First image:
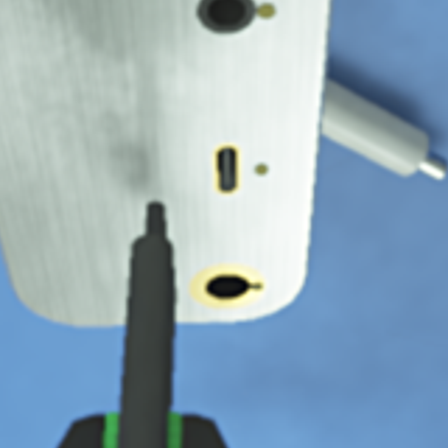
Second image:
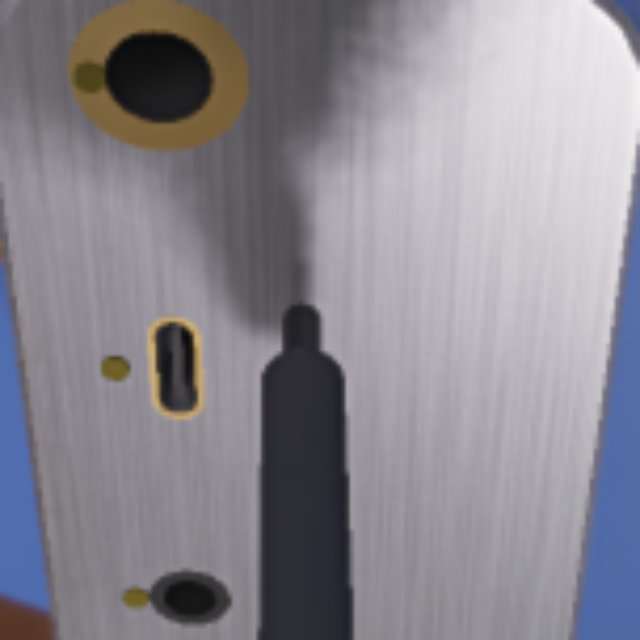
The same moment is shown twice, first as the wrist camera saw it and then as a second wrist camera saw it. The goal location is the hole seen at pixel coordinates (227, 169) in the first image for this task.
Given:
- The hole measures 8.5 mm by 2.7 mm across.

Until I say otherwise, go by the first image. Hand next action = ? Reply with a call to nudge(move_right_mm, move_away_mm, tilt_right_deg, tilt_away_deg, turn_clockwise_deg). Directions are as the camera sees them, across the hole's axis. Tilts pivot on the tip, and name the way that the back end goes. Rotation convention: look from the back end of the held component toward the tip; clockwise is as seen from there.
nudge(8.8, -5.2, 4, -1, 0)

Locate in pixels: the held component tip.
[157, 221]

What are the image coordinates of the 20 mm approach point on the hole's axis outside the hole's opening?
[236, 303]

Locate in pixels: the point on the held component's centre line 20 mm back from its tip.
[149, 359]

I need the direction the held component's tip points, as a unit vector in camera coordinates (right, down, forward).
[-0.02, -0.84, 0.54]

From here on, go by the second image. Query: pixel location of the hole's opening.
[176, 368]

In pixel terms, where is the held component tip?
[302, 350]

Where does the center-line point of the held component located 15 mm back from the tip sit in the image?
[304, 519]

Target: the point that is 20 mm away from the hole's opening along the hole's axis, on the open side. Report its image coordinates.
[142, 595]

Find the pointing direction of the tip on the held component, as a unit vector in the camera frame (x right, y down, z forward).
[-0.01, -0.64, 0.77]

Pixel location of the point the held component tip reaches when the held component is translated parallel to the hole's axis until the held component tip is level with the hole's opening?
[304, 316]

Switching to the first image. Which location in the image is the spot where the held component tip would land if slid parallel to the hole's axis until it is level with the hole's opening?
[156, 200]
